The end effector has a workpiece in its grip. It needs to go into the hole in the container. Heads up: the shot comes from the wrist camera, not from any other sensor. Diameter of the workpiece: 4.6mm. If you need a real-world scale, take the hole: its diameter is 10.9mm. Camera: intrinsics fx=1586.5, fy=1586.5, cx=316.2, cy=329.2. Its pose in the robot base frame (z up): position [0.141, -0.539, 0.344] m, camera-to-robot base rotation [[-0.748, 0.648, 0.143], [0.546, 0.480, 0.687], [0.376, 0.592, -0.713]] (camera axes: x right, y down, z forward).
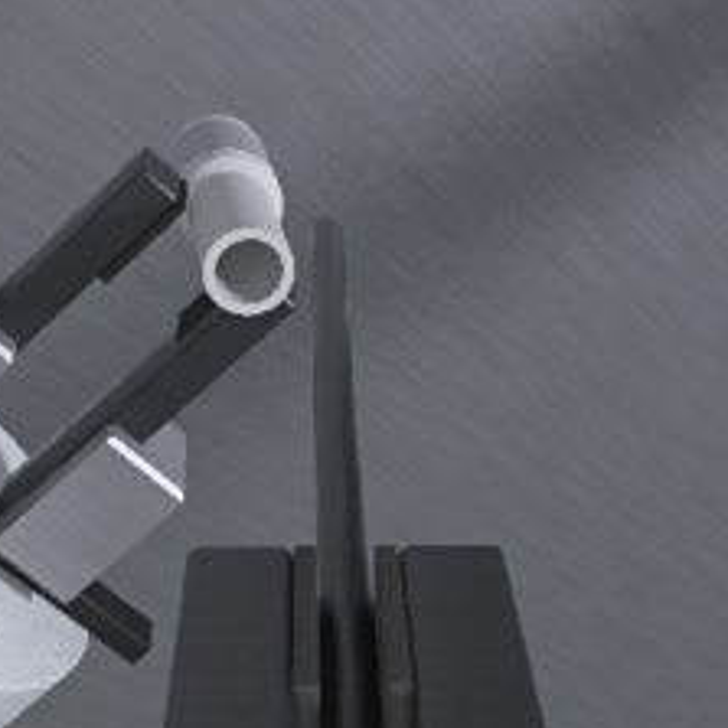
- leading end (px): (326, 232)
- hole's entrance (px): (249, 271)
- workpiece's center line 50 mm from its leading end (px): (333, 370)
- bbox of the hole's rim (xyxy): [214, 238, 283, 304]
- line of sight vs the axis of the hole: 20°
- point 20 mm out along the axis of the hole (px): (263, 318)
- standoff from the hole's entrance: 0.0242 m
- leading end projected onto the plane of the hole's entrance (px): (303, 183)
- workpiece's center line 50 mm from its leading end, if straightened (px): (393, 374)

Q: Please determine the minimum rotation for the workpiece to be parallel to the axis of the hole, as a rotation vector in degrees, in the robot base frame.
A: [-6, -5, -2]

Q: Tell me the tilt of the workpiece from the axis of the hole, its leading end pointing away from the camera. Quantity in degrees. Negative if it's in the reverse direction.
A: +3

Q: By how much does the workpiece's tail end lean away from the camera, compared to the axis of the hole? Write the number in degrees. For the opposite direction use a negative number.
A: -3

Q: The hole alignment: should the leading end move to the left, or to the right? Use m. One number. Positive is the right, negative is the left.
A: -0.0127

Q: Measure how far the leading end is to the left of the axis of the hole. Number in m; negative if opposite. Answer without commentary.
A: -0.0127

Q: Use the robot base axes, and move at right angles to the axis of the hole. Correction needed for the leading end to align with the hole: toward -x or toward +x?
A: +x

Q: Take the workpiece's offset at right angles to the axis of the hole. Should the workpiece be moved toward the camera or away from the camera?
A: away from the camera

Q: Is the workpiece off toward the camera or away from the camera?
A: toward the camera

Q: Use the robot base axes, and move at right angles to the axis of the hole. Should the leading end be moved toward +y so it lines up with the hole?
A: yes

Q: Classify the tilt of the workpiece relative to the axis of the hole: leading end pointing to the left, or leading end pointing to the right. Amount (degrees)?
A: right, 7°

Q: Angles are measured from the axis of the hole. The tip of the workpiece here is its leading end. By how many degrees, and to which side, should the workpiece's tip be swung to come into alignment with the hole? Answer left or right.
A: 7 degrees, left
